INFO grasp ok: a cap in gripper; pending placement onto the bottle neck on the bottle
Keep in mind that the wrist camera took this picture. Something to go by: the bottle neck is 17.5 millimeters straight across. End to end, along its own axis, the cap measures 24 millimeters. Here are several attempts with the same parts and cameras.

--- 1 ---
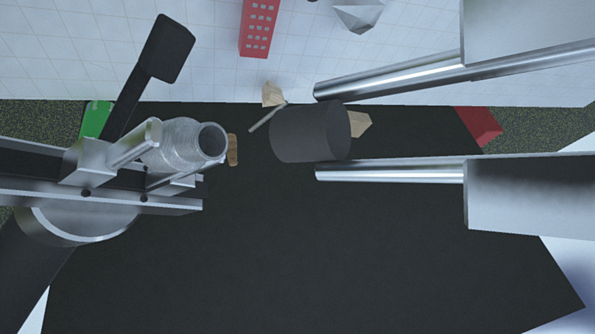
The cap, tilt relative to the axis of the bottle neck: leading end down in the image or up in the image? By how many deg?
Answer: up, 1°

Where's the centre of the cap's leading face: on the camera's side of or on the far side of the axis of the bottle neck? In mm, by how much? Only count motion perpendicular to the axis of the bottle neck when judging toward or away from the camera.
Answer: far side, 11.3 mm
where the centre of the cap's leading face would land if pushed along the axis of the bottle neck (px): (233, 142)
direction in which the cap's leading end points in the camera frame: [-0.84, 0.03, 0.55]
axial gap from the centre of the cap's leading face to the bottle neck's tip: 33.5 mm

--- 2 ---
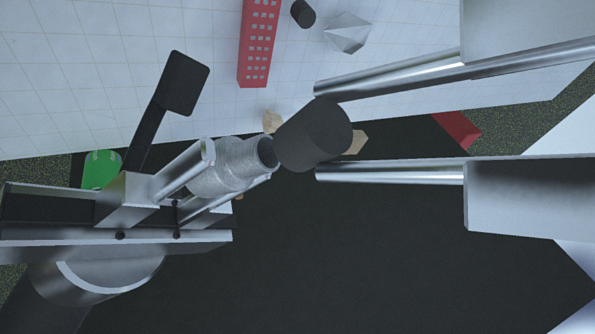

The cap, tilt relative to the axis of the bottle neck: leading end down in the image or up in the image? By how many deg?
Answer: down, 9°

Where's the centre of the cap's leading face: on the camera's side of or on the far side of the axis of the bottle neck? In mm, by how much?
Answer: far side, 2.9 mm
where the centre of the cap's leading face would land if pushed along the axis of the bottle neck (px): (273, 154)
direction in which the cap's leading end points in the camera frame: [-0.52, 0.27, 0.81]
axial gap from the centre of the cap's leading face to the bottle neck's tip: 12.1 mm

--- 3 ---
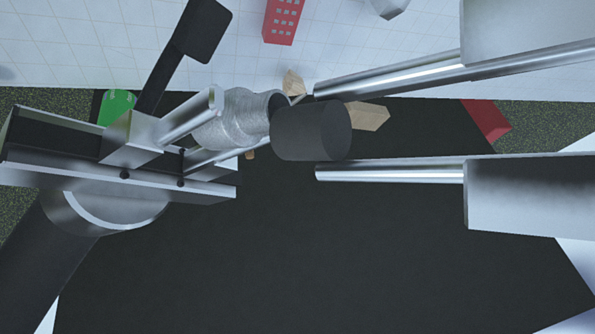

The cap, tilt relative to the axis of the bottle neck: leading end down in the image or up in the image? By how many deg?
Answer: up, 2°
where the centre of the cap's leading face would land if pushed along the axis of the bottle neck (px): (284, 134)
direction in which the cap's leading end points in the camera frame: [-0.78, -0.03, 0.63]
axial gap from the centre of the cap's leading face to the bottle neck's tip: 1.7 mm

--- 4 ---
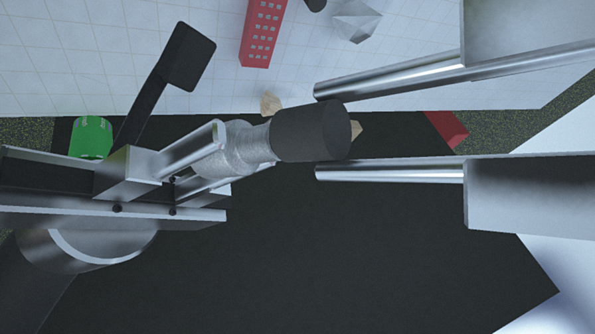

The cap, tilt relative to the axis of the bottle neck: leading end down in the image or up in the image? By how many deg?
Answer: up, 3°

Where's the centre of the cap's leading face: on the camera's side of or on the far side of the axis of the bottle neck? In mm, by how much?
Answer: camera's side, 5.3 mm
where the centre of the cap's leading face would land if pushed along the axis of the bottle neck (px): (271, 138)
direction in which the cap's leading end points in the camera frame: [-0.80, 0.02, 0.60]
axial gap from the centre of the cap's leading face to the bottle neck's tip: 8.0 mm

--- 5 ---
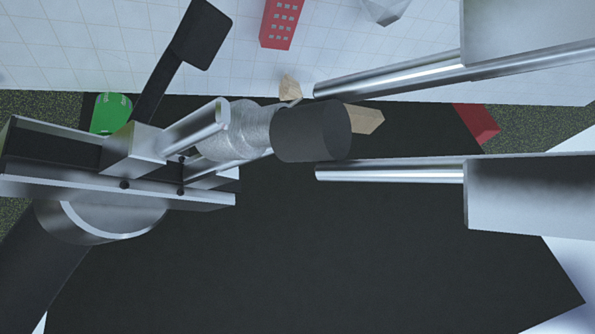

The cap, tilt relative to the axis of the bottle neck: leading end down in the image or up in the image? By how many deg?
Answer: 0°

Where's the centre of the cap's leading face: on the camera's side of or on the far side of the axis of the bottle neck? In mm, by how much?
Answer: camera's side, 1.1 mm
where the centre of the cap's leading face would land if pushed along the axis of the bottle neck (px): (286, 135)
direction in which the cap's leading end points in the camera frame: [-0.80, 0.02, 0.60]
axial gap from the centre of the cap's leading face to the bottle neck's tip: 0.1 mm

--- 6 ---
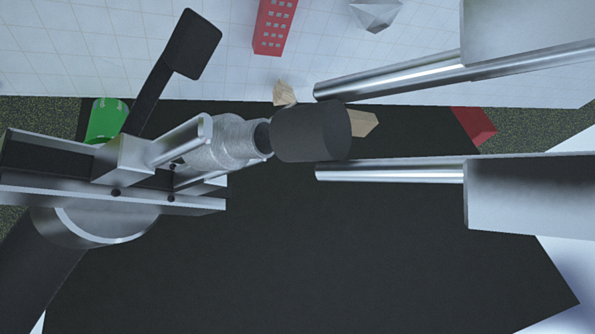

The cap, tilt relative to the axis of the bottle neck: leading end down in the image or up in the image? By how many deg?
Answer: 0°

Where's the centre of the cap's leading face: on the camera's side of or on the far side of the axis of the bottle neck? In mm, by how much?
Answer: 0.0 mm
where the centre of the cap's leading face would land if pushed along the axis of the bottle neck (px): (265, 138)
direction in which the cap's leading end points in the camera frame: [-0.80, 0.02, 0.60]
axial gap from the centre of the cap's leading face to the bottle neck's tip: 11.8 mm

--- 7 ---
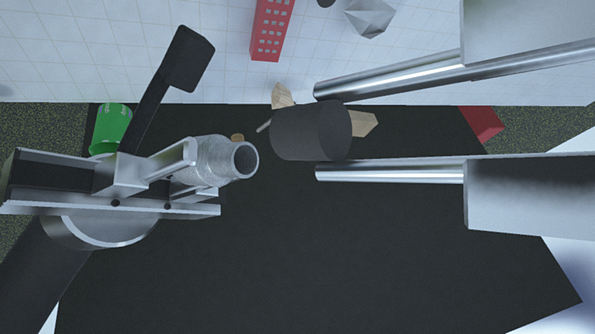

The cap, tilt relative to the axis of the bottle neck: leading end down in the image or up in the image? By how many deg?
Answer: up, 2°
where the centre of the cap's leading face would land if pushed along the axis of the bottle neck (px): (245, 138)
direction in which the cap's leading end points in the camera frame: [-0.74, -0.03, 0.67]
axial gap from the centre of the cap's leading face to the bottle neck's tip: 26.5 mm

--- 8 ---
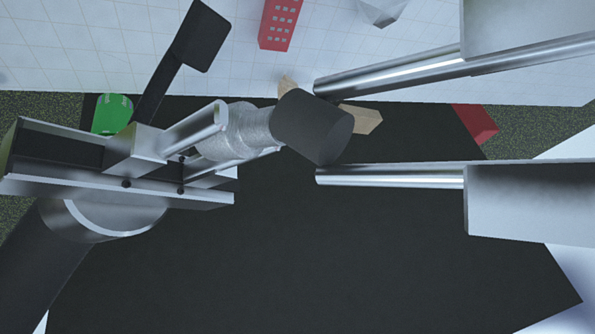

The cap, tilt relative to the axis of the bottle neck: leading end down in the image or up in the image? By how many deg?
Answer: up, 33°

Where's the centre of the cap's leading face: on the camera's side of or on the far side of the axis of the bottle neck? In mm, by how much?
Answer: camera's side, 3.8 mm
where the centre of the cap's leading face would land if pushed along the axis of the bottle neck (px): (274, 116)
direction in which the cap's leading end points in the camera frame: [-0.75, -0.51, 0.42]
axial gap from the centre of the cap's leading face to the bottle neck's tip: 7.5 mm
